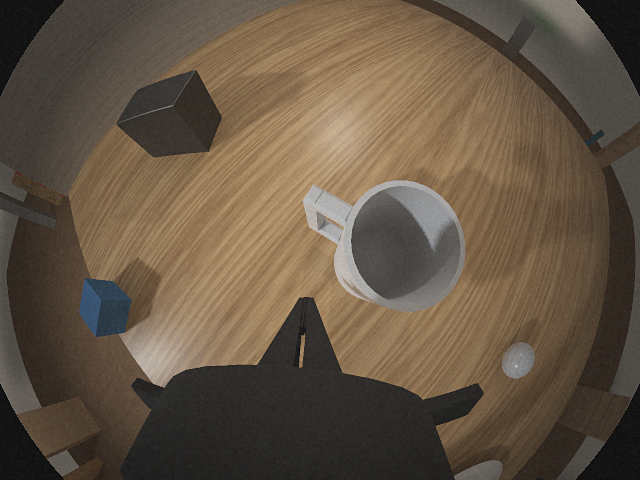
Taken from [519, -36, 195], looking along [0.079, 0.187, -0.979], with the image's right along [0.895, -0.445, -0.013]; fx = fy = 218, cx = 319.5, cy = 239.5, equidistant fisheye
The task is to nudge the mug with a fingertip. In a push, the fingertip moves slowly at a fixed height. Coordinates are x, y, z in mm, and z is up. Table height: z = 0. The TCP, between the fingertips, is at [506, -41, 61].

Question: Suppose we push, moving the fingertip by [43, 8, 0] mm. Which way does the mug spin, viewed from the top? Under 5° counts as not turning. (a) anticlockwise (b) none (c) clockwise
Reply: b

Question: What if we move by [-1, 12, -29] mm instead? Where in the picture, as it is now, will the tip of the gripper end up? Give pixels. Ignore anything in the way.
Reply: [300, 284]

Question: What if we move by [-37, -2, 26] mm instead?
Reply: [240, 336]

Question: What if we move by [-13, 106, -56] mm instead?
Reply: [251, 200]

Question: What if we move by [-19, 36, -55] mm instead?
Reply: [274, 268]

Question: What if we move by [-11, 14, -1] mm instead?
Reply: [281, 288]

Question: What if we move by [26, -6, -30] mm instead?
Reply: [344, 289]

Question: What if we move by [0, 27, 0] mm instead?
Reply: [287, 261]

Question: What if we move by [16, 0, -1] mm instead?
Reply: [330, 288]
